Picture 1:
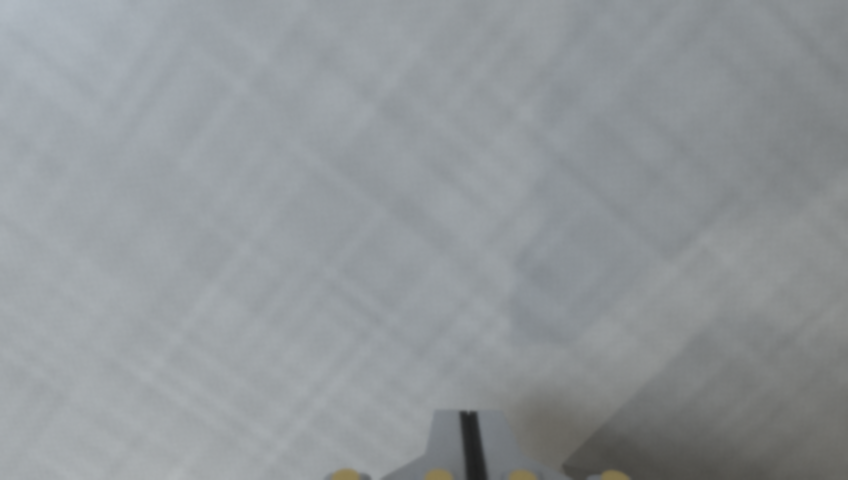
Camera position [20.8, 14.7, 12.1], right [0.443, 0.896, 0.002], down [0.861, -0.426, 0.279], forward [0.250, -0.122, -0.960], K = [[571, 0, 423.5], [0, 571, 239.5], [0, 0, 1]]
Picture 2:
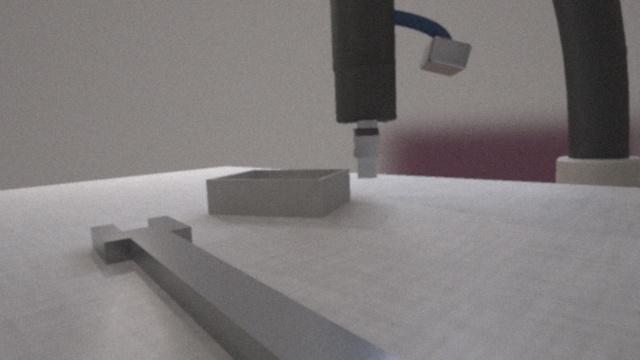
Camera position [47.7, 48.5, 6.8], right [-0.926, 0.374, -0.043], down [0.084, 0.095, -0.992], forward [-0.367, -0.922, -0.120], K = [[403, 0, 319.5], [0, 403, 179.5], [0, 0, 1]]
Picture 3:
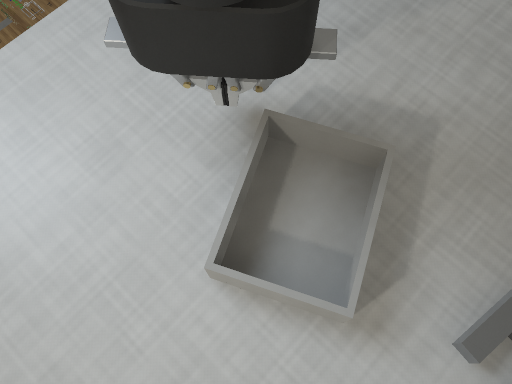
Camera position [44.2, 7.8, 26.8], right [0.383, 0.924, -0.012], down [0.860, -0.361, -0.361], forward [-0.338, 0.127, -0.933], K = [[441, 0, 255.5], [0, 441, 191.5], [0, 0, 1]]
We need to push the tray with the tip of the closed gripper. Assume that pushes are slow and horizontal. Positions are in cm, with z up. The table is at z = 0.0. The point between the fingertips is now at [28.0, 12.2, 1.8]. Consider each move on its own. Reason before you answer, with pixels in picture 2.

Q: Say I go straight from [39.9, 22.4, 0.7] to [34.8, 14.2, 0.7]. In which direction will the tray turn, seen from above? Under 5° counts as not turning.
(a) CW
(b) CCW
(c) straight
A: Center of mass: [283, 195]
Path: [286, 220] to [312, 197]
Looking along the push, its line passes 2.6 cm right of the center of mass.
Pushing on the right turns it counterclockwise.
Answer: b

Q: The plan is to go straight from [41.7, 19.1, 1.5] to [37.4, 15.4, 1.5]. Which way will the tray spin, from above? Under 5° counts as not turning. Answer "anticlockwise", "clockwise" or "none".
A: Center of mass: [283, 195]
Path: [248, 205] to [289, 193]
Looking along the push, its line passes 1.6 cm right of the center of mass.
Pushing on the right turns it counterclockwise.
Answer: anticlockwise

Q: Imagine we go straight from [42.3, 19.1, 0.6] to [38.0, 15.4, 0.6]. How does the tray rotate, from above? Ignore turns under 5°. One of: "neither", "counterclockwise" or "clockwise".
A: Center of mass: [283, 195]
Path: [241, 218] to [283, 205]
Looking along the push, its line passes 1.2 cm right of the center of mass.
Pushing on the right turns it counterclockwise.
Answer: counterclockwise

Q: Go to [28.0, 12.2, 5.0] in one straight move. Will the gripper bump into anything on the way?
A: Path of the gripper's tip: [367, 177] to [366, 146]
Height above the table: 1.8 cm to 5.0 cm
Nothing is in the way.
Answer: No

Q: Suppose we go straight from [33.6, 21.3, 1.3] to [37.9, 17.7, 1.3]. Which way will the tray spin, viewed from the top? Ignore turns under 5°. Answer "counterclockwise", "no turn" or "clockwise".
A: Center of mass: [283, 195]
Path: [360, 201] to [292, 200]
Looking along the push, its line passes 3.7 cm left of the center of mass.
Pushing on the left turns it clockwise.
Answer: clockwise

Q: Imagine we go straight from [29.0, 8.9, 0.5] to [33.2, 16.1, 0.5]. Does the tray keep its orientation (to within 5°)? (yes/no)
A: Center of mass: [283, 195]
Path: [344, 188] to [337, 201]
Looking along the push, its line passes 5.0 cm left of the center of mass.
Pushing on the left turns it clockwise.
Answer: no
